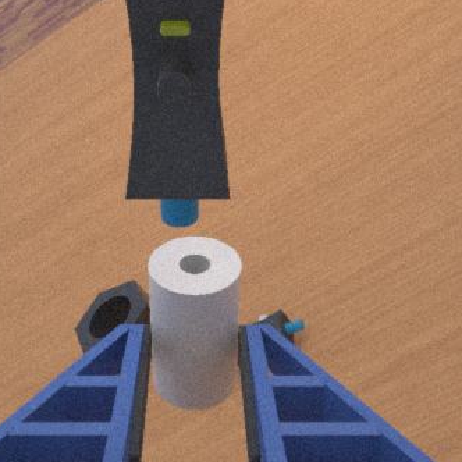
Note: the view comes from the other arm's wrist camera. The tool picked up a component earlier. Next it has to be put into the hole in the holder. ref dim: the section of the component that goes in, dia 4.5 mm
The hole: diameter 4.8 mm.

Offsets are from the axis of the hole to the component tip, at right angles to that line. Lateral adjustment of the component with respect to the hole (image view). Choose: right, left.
Right
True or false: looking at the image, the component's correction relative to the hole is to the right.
True
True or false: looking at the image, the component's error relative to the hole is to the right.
False
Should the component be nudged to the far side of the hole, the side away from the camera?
Yes
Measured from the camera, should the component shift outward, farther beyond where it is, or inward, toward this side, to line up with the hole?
Outward
